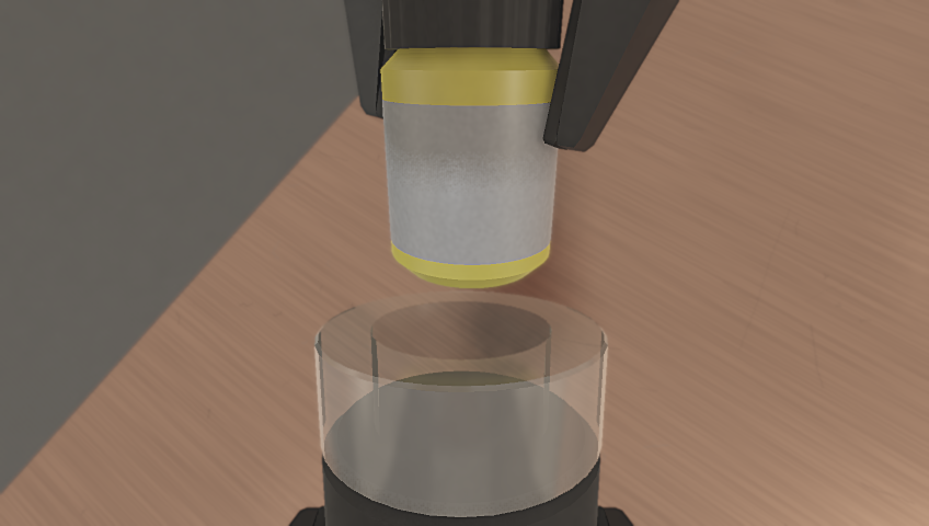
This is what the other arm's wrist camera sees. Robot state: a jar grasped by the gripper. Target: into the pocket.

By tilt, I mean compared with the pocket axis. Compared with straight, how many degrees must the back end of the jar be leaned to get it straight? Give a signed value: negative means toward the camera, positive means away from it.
+12°
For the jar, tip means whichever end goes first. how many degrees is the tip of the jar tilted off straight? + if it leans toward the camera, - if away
-12°
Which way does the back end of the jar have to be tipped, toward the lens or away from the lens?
Away from the lens
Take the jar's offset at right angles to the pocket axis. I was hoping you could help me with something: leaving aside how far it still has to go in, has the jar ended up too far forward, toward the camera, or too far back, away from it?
back
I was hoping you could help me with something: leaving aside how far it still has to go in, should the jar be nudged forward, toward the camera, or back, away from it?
forward
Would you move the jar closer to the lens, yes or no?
Yes
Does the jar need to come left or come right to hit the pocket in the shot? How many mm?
Left, 1.2 mm
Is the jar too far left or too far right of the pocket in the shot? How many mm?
Right, 1.2 mm
